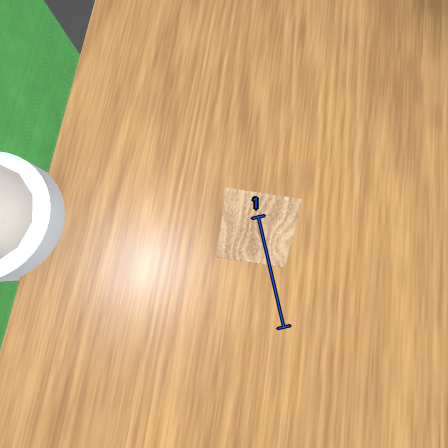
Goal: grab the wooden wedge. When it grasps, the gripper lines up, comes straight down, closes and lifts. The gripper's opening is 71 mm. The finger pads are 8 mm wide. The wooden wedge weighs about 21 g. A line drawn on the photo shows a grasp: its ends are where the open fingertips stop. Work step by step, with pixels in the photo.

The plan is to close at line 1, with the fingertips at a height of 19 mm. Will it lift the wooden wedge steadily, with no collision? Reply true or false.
Open fingertips: [258, 217] and [283, 327]
Way in: a finger hits the wooden wedge at [264, 208].
Answer: false
